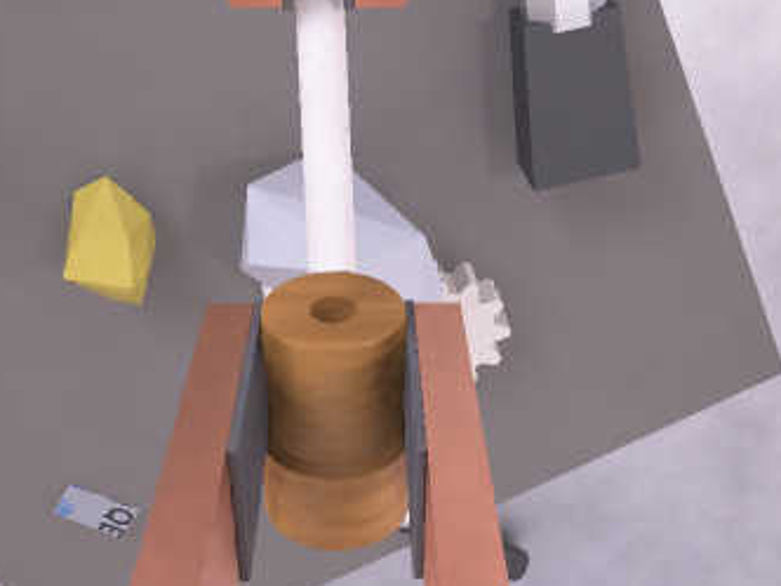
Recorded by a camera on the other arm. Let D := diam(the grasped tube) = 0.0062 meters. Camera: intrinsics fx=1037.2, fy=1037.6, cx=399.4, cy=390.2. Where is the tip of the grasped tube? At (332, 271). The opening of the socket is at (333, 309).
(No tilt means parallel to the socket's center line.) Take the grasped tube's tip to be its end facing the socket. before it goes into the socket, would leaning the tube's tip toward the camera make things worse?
yes

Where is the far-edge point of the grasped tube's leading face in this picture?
(332, 272)

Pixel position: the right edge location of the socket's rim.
(357, 308)

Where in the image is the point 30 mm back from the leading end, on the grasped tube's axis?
(321, 35)

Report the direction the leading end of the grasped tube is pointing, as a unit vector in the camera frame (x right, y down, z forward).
[0.04, 1.00, 0.08]

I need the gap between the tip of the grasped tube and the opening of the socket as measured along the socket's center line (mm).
6 mm

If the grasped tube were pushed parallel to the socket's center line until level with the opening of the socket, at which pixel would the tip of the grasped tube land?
(333, 309)
